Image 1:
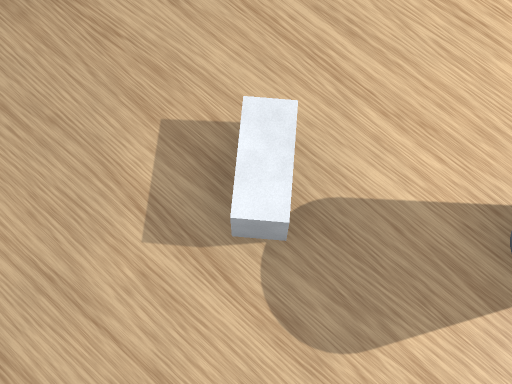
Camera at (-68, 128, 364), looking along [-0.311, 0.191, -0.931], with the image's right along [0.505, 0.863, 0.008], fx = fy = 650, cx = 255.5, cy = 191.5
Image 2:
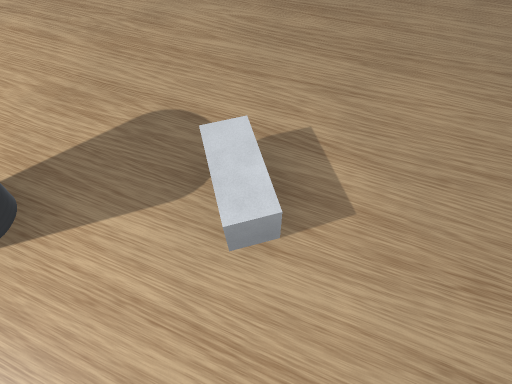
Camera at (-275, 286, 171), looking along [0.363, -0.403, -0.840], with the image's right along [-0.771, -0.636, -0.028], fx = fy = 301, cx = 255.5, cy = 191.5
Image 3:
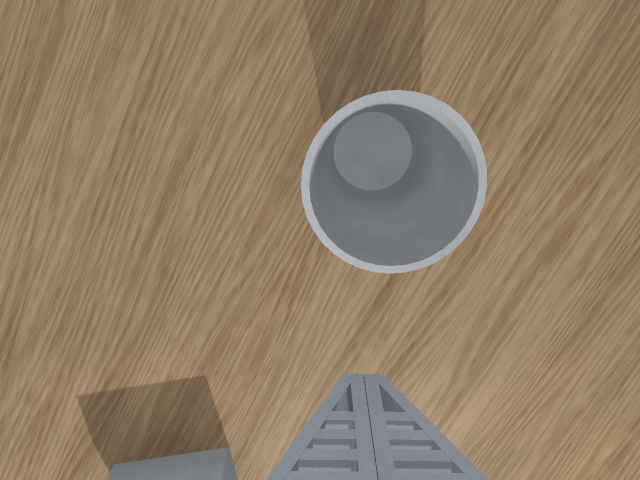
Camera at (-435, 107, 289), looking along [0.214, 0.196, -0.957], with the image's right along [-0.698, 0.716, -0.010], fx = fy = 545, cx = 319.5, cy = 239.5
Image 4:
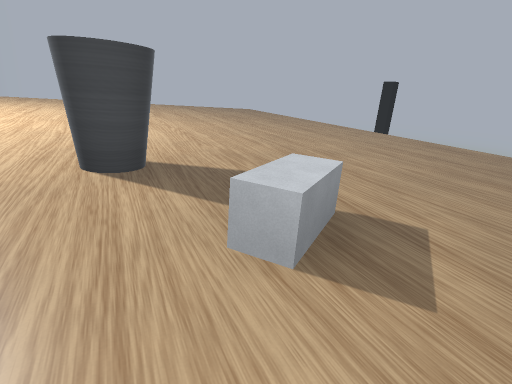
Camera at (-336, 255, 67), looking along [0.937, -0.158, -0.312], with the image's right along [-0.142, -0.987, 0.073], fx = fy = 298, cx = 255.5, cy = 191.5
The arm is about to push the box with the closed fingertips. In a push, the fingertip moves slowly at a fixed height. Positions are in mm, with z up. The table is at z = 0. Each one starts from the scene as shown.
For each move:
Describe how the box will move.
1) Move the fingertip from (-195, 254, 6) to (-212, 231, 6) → It slides, and turns counterclockwise by about 25° (seen from above).
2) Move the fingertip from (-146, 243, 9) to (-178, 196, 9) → It slides, and turns clockwise by about 35° (seen from above).
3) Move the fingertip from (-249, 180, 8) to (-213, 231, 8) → It slides, and turns clockwise by about 35° (seen from above).
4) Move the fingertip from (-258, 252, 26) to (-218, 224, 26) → It slides along with almost no turn.
